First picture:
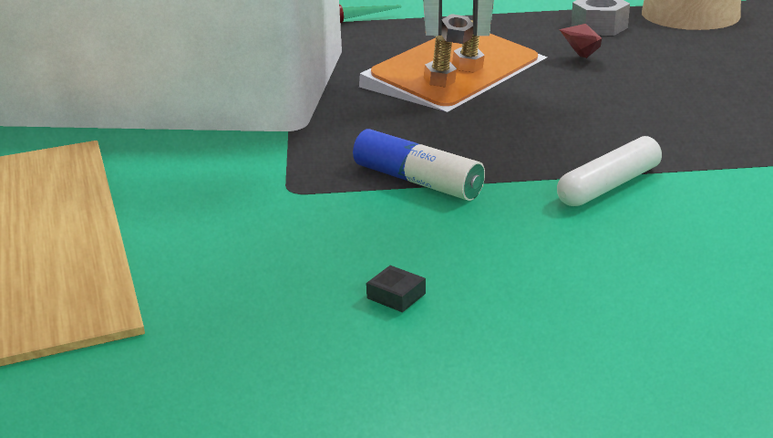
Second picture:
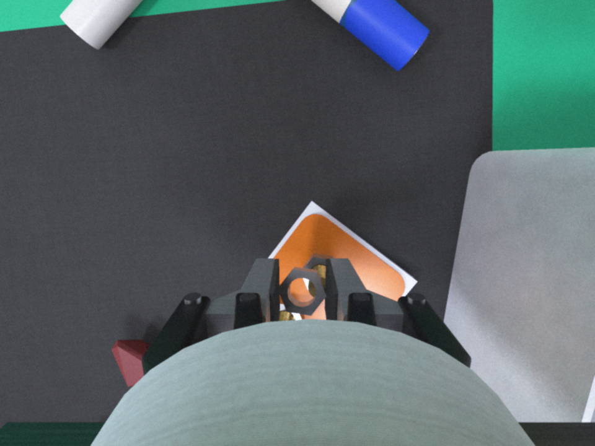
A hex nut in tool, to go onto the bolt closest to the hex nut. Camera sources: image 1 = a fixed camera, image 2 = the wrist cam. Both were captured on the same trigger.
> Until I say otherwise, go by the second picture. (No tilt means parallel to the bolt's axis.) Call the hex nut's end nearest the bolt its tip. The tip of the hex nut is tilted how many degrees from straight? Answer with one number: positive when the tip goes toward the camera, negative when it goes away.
-8°

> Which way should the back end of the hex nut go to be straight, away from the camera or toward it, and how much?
Away from the camera, 8 degrees.

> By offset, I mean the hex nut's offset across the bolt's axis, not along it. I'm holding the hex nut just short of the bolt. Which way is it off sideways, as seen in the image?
Left.
